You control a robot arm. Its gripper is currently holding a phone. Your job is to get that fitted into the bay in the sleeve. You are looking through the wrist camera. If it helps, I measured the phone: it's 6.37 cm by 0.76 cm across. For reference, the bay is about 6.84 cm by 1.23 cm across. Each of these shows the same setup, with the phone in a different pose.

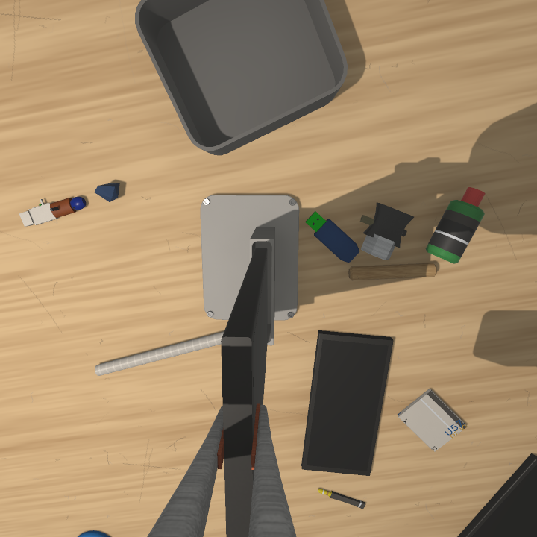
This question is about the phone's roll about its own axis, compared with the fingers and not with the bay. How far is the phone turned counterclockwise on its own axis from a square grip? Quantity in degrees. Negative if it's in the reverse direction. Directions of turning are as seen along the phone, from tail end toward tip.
0.0
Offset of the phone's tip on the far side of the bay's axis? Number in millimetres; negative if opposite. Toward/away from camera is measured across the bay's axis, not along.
0
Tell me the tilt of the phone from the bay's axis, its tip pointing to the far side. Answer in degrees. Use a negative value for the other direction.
0.0
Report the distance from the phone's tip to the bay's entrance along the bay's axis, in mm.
10 mm

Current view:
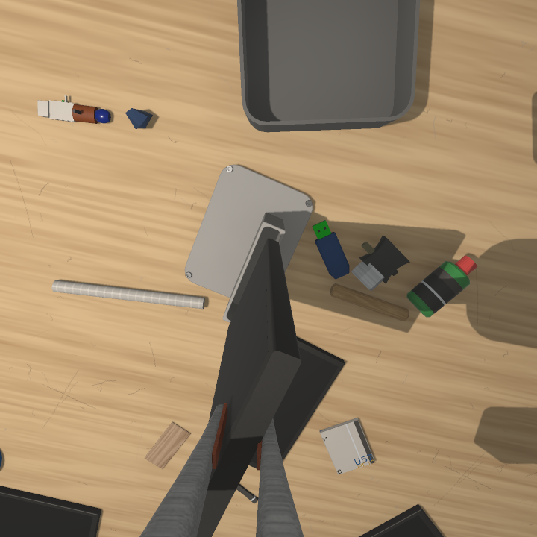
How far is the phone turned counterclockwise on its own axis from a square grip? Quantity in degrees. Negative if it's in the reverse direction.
-23.5
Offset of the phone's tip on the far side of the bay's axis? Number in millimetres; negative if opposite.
+2
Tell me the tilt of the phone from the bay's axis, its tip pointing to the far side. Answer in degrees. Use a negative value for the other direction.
-2.3
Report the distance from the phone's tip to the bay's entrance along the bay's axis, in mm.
15 mm

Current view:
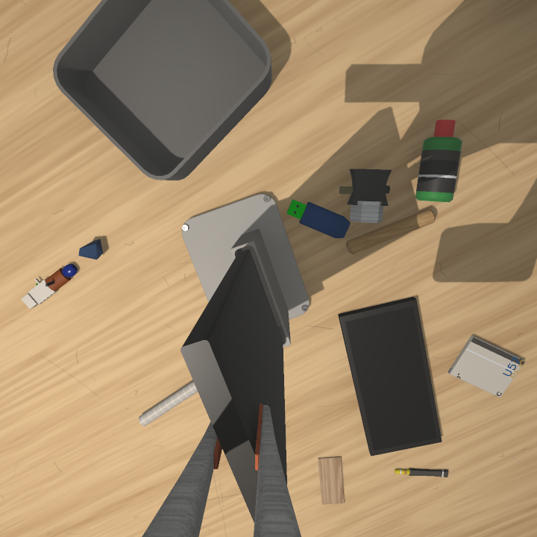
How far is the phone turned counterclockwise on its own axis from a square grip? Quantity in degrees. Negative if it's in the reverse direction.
+19.4
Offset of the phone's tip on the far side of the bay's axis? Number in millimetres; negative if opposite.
-1
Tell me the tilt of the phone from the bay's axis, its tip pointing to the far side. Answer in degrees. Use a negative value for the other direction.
0.0
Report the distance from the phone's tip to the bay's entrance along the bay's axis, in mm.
4 mm

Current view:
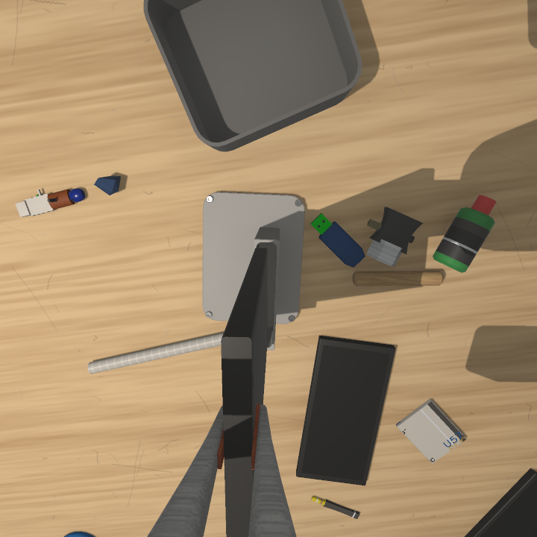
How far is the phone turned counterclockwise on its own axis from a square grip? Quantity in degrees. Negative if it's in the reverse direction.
0.0
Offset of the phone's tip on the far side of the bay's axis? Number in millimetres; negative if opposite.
+1
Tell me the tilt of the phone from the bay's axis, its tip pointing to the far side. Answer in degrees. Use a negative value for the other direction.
0.0
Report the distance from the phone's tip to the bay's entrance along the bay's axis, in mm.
2 mm

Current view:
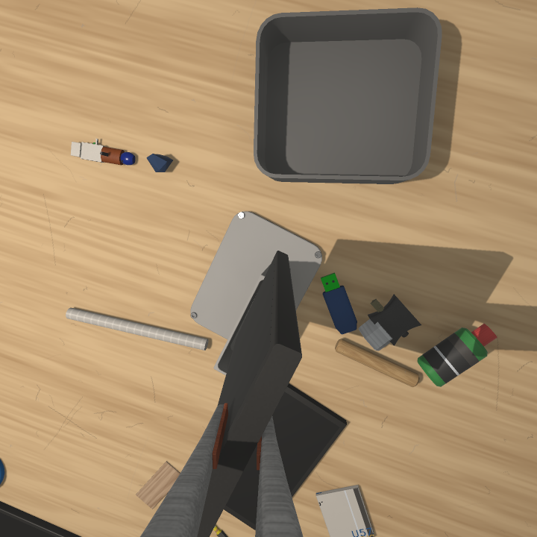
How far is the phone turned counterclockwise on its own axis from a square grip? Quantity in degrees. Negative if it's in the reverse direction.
-24.3
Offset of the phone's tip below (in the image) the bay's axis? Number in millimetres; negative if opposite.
-21
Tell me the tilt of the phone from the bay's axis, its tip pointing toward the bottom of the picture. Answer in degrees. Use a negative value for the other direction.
-3.4
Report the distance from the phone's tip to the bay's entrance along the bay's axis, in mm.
3 mm

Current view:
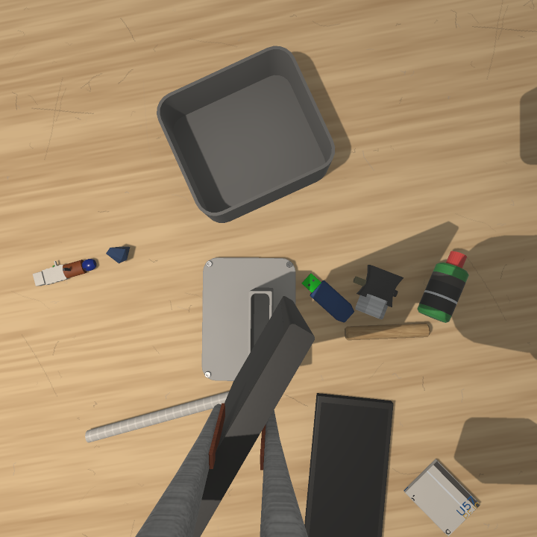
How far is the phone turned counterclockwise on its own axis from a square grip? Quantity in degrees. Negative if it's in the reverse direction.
-29.7
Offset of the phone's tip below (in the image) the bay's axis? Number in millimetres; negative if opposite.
-4
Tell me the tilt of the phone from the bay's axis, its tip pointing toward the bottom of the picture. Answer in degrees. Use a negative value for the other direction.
0.0
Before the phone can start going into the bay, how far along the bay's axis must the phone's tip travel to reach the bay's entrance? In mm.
Unclear from nearly end-on: roughly 10 to 36 mm. A side view would help.

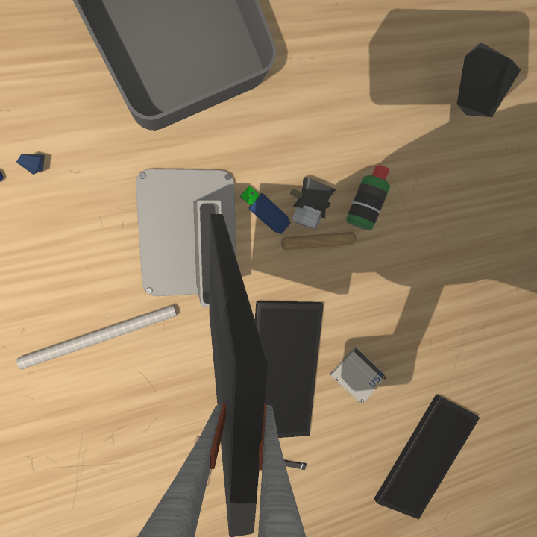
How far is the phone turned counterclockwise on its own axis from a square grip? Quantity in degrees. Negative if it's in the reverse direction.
-4.1
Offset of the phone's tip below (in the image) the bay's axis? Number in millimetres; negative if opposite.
+3
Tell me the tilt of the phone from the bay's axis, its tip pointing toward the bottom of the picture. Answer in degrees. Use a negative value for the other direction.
-13.0
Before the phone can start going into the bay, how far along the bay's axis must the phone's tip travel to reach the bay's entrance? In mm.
Unclear from nearly end-on: roughly 27 to 53 mm. A side view would help.

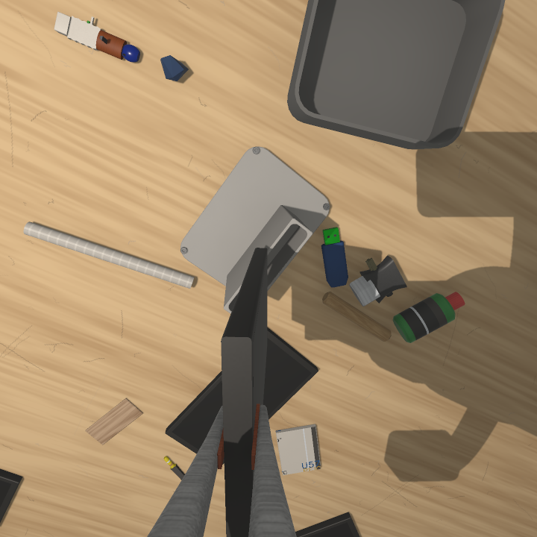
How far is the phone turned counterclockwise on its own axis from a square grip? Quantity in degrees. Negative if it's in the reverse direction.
0.0
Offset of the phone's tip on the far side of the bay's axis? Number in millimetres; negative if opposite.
+15
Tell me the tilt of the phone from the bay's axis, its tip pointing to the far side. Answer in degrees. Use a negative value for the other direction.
+5.0
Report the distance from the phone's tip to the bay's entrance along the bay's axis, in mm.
4 mm
